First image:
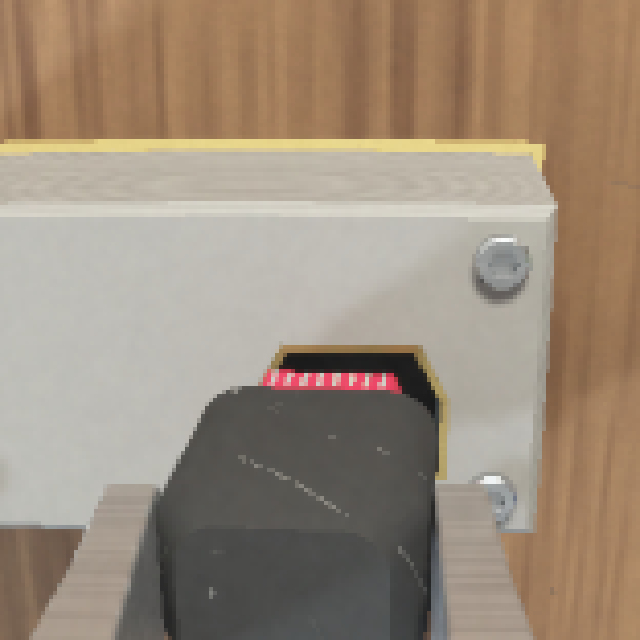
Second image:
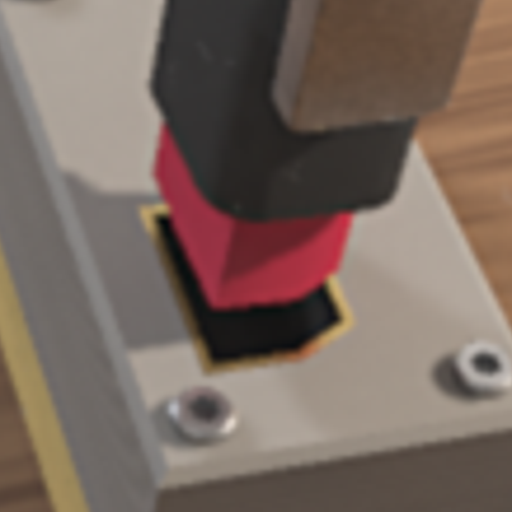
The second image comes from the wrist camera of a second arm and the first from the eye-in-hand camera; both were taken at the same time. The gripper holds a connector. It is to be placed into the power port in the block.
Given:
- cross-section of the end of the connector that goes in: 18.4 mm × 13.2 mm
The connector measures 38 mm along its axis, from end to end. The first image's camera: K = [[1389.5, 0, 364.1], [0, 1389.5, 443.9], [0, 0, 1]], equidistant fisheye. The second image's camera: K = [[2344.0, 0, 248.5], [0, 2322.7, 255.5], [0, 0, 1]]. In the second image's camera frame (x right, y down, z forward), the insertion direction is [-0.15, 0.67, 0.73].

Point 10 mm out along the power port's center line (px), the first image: [349, 454]
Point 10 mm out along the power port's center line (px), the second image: [268, 205]
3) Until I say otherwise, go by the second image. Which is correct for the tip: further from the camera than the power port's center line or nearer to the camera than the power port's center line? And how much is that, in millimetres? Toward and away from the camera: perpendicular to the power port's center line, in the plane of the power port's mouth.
Further, 2 mm
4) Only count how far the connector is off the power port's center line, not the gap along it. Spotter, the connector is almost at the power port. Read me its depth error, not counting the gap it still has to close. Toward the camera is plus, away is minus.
-2 mm
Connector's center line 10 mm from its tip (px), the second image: [267, 152]
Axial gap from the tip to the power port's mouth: 4 mm
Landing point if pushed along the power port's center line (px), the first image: [331, 416]
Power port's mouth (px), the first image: [350, 413]
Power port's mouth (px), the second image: [251, 278]
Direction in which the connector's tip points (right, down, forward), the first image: [0.08, -0.38, 0.92]
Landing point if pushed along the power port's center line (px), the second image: [241, 263]
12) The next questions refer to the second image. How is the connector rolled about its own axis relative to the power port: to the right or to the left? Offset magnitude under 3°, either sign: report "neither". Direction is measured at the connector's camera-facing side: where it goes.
neither
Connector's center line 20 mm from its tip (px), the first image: [307, 514]
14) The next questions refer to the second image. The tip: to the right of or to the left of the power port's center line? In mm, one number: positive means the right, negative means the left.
-1
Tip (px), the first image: [330, 432]
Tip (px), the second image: [248, 233]
